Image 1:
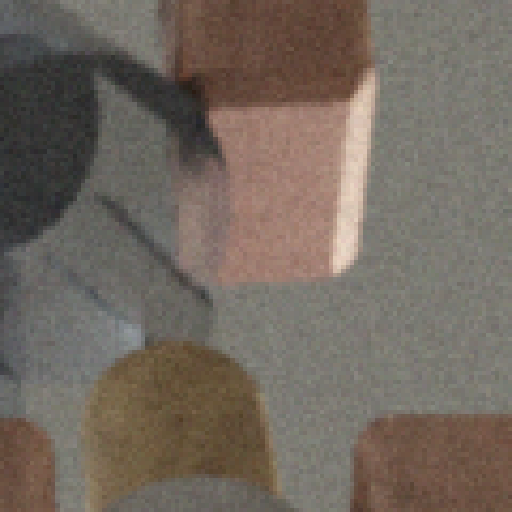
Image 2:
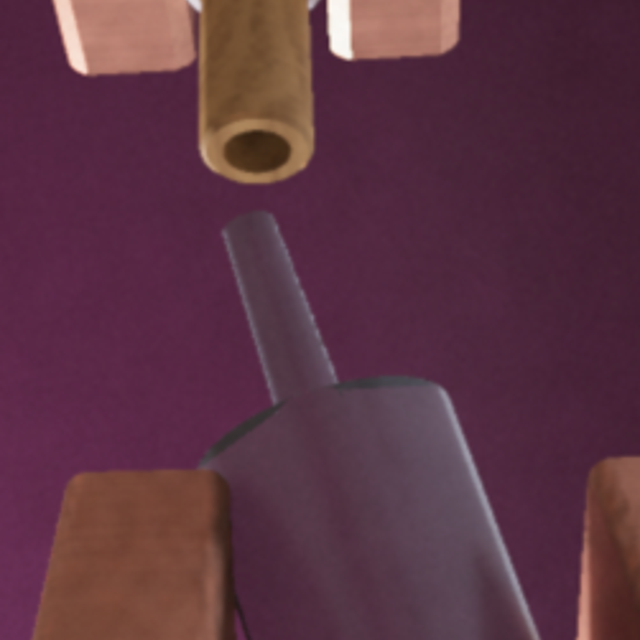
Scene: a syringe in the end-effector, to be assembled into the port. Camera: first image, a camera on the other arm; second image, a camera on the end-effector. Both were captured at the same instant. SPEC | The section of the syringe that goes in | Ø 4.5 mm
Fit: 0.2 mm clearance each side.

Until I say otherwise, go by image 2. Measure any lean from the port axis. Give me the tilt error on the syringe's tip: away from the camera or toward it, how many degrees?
Toward the camera, 5°

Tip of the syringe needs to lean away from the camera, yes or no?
Yes

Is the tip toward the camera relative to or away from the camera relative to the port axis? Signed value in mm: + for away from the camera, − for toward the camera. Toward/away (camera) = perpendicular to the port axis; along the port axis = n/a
-1

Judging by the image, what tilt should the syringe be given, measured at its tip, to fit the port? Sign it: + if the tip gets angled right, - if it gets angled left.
16°

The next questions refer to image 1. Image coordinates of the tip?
[178, 322]

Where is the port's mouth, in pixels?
[173, 421]

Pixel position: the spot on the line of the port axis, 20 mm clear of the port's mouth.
[152, 249]

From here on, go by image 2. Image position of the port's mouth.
[257, 152]

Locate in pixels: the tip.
[248, 226]

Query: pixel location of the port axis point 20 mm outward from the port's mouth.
[262, 391]

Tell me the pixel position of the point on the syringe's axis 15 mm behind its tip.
[313, 413]

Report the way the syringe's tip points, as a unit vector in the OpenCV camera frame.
[-0.30, -0.90, 0.33]

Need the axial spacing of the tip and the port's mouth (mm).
8 mm

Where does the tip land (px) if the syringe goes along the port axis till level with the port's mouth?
[247, 139]

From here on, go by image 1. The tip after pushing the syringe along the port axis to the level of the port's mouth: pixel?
[188, 391]

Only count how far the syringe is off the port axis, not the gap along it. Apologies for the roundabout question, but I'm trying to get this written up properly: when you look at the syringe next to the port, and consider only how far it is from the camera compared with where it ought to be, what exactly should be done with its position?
Move it farther from the camera

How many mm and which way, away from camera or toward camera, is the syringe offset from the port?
1 mm toward the camera.
